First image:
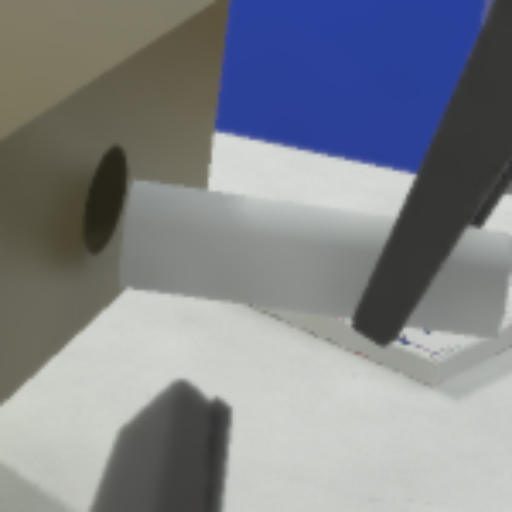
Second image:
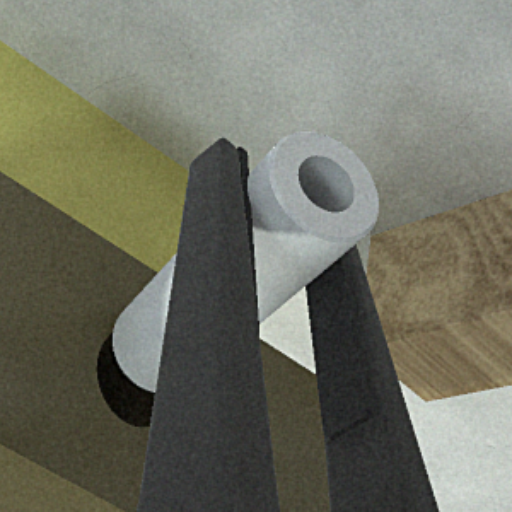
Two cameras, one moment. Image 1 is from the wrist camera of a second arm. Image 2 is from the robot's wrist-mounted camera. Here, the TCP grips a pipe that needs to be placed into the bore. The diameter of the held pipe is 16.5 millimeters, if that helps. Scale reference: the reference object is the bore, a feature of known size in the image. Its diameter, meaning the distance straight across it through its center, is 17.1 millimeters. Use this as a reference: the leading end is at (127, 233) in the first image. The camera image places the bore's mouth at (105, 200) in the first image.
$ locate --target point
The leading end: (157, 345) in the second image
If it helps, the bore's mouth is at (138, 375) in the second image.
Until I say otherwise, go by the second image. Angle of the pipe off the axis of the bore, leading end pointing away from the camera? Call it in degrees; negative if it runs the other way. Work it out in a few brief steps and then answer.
Leading end at (157, 345)
50 mm back along its center line: (297, 211)
If it were straight, that would be at (369, 252)
The difference has a component of 40.7 px closer to the camera
At about 4.56 px/mm, that's 40.7 / 4.56 = 8.9 mm
Its back end leans asin(8.9 / 50) = 10° that way, so its leading end points farther from the camera
Answer: +10

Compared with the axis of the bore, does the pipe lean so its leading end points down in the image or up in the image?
down

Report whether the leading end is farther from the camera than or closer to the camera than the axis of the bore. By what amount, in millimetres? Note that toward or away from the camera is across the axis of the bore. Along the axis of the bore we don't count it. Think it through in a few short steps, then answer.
The second image: leading end at (157, 345), bore at (138, 375)
The first image: leading end at (127, 233), bore at (105, 200)
Let g be the gap along the axis, d the offset away from the second image's camera, and s the offset downward in the second image
s ≈ -3.4 mm
In the second image it looks 4.8 mm out along the axis: 0.62 g + 0.78 d + 0.01 s = 4.8
In the first image it looks 4.4 mm out along the axis: 0.95 g - 0.12 d - 0.3 s = 4.4
Solving: g = 3.9 mm, d = 3.1 mm
Answer: farther, 3.1 mm

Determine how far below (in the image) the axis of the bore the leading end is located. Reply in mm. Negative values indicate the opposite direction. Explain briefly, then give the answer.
Leading end at (157, 345), bore at (138, 375)
Gap along the axis ≈ 3.9 mm
Pushed straight in, it lands at (144, 351)
Its miss has a component of 20.2 px up in the image
Scale that way ≈ 5.97 px/mm
Offset = 20.2 / 5.97 = 3.4 mm
Answer: -3.4

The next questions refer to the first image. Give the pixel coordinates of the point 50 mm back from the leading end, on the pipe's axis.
(452, 279)

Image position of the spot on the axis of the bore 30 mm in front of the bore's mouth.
(293, 245)

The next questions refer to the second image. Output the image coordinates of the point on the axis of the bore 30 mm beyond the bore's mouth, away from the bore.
(252, 328)

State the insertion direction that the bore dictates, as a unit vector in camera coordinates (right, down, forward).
[-0.60, 0.45, 0.66]

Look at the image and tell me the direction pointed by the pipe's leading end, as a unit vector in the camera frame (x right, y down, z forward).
[-0.39, 0.57, 0.72]

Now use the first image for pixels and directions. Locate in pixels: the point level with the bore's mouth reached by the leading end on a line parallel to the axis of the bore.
(103, 227)
